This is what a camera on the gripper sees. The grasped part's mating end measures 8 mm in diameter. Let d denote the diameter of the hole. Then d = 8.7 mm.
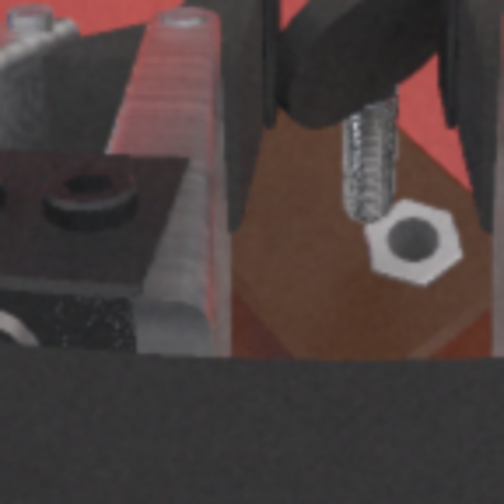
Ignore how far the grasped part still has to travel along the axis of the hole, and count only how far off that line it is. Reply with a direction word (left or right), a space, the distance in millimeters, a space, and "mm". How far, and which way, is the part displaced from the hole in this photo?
left 7.5 mm
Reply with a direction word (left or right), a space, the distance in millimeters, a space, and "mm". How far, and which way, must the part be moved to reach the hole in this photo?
right 7.5 mm
